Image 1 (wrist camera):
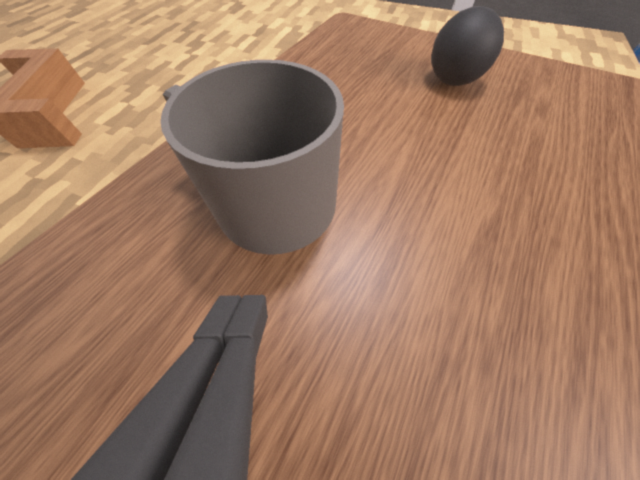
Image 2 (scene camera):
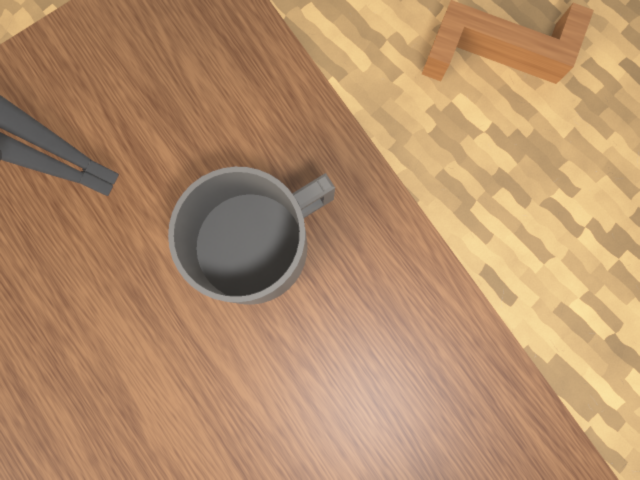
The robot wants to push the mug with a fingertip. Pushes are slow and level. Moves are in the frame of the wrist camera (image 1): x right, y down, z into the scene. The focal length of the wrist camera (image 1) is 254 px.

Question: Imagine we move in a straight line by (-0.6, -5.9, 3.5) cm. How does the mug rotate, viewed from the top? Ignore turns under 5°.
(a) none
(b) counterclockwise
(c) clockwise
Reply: a
